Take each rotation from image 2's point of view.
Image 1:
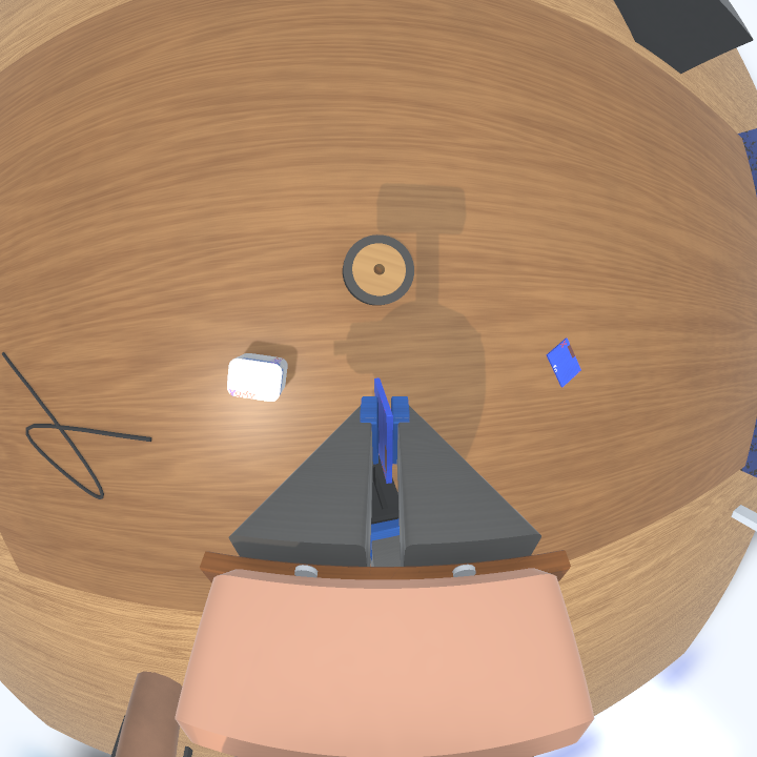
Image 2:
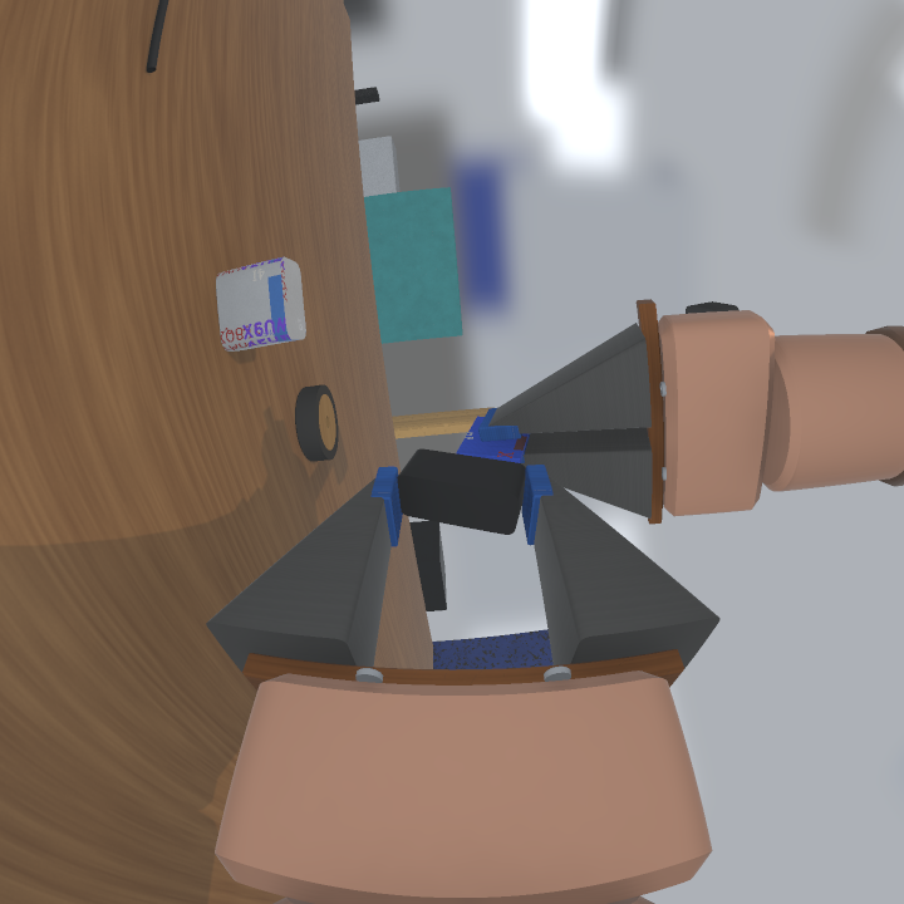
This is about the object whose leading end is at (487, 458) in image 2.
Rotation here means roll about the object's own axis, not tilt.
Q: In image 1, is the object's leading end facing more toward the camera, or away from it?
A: away
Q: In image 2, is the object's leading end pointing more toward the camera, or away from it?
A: toward
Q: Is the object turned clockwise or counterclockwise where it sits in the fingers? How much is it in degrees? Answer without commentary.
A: 11 degrees clockwise
